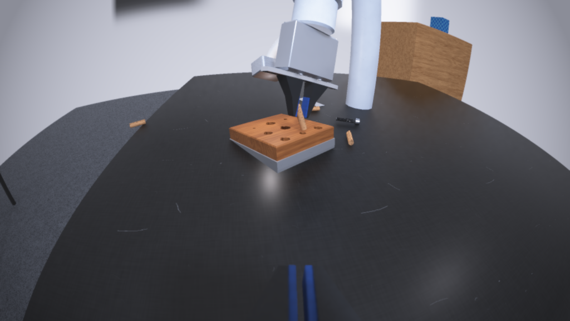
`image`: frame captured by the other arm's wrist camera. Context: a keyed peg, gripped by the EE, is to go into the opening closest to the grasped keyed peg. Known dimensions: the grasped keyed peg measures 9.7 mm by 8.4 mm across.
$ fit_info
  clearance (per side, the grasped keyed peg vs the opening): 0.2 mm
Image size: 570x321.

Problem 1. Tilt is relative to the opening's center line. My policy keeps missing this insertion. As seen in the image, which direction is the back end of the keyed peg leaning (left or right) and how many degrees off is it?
Left, 13 degrees
